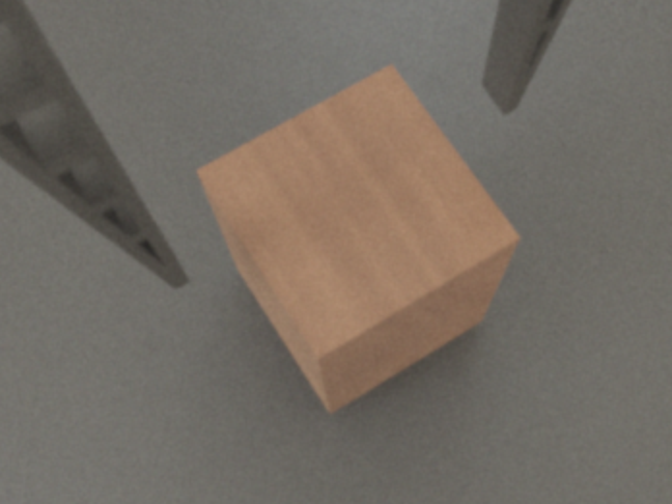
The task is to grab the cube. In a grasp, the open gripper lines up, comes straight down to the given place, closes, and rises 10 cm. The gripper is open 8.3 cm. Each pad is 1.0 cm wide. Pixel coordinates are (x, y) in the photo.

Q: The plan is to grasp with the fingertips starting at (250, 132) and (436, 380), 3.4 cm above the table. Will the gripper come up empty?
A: No
